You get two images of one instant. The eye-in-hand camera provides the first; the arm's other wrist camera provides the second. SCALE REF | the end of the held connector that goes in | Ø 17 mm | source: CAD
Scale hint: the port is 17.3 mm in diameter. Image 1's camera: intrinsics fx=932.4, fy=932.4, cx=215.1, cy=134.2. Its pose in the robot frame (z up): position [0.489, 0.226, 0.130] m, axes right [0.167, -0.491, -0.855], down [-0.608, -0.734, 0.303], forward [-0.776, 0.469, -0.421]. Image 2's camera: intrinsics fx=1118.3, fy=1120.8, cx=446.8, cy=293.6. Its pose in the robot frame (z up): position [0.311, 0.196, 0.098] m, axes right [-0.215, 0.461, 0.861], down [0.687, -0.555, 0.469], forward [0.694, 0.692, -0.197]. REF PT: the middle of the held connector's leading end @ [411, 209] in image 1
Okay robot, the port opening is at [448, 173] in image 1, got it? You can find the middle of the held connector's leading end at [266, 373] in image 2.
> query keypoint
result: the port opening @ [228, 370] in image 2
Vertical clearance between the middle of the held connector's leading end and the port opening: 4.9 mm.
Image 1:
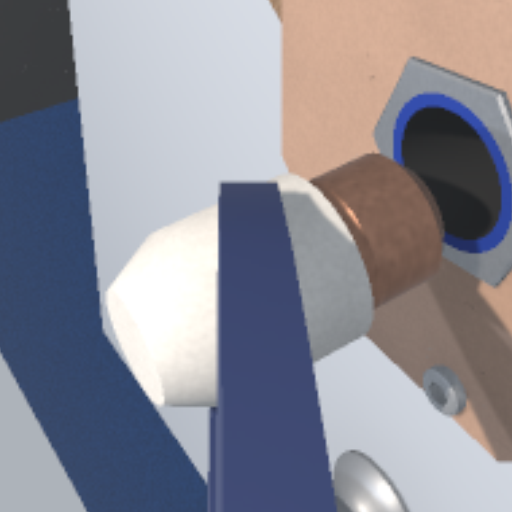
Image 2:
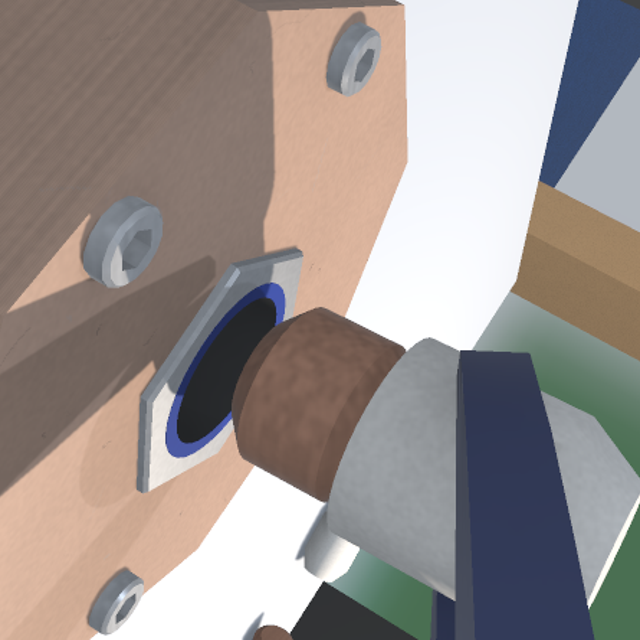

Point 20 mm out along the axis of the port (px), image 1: [316, 230]
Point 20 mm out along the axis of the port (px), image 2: [391, 466]
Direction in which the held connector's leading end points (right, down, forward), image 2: [-0.87, -0.41, 0.27]
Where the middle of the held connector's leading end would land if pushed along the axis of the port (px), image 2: [227, 350]
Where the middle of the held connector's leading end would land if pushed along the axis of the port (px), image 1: [441, 196]

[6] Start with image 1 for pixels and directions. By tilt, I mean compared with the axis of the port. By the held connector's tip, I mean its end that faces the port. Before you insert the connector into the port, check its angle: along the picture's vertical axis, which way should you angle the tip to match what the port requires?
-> Down

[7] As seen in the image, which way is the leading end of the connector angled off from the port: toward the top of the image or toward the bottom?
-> top

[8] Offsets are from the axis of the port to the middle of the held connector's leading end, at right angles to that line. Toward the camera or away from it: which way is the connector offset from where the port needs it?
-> Away

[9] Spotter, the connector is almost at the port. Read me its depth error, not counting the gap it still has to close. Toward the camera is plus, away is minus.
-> -3.3 mm

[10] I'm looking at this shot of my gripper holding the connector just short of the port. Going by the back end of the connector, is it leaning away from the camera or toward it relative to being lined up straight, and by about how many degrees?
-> Away from the camera, 4°

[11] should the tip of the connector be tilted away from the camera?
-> yes

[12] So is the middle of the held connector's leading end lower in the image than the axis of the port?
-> Yes

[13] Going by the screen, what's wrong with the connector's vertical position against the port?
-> It's low
